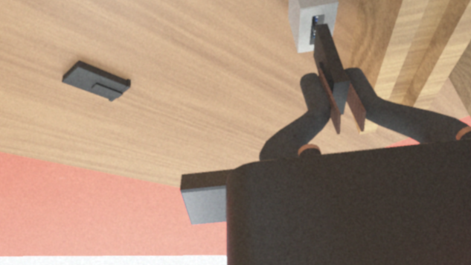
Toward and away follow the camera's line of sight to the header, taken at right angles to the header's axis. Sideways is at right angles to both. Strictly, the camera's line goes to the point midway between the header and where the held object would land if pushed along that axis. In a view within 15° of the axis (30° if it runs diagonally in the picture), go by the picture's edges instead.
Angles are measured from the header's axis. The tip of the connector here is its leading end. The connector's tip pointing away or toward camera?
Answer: away
